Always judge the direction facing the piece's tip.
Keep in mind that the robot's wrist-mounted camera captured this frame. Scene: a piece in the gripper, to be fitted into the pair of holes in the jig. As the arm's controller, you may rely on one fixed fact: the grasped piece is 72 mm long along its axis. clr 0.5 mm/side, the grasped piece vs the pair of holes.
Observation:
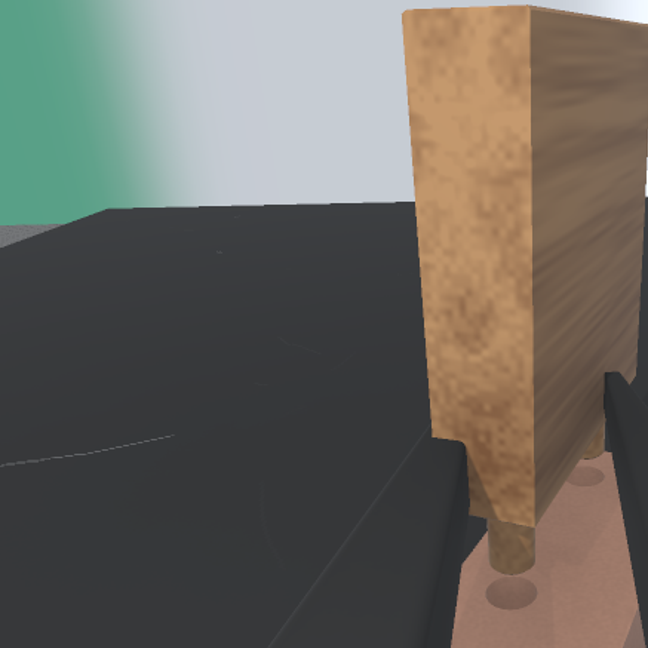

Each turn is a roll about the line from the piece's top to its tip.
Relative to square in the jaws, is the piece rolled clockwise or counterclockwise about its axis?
counterclockwise
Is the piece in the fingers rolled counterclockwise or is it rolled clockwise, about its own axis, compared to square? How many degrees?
counterclockwise, 21°
